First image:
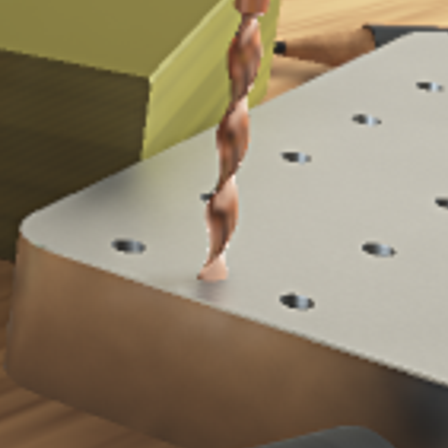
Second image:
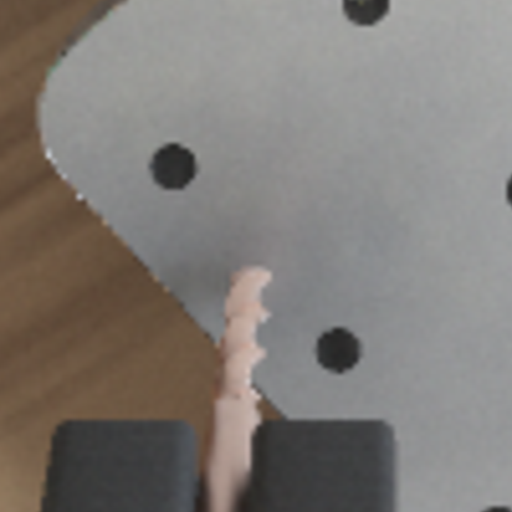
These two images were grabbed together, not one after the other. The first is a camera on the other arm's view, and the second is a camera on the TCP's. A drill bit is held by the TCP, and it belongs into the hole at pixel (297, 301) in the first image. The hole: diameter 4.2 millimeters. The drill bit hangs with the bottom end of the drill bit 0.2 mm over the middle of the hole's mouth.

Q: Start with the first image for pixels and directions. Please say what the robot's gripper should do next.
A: Tilt the drill bit's back end 4 deg away from the camera, pivoting on its leading end. Shift the drill bit 10.1 mm right and 2.9 mm towards the camera. Then slide it straight in.
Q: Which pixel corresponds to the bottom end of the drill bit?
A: (212, 277)
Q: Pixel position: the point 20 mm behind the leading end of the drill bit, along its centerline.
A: (234, 120)
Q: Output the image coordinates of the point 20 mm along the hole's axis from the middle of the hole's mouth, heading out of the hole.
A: (323, 139)
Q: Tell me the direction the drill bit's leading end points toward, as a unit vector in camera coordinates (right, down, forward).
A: [-0.09, 0.89, 0.45]
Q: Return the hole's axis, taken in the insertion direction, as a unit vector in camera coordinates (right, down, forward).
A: [-0.10, 0.92, 0.38]
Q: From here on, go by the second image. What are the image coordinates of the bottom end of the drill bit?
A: (250, 278)
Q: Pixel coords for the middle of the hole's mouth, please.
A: (338, 350)
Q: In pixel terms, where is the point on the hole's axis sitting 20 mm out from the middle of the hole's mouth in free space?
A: (345, 421)
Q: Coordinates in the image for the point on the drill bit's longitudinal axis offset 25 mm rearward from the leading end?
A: (238, 378)
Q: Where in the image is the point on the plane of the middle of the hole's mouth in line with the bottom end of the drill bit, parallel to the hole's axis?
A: (250, 277)
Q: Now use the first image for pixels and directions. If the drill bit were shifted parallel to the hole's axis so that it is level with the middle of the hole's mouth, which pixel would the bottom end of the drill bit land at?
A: (212, 279)
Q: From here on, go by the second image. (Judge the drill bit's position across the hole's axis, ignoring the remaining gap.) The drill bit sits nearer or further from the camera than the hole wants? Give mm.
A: Nearer, 7.2 mm.
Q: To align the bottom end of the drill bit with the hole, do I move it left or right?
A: Right
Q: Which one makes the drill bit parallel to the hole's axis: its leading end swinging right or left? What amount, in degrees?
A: 2 deg left
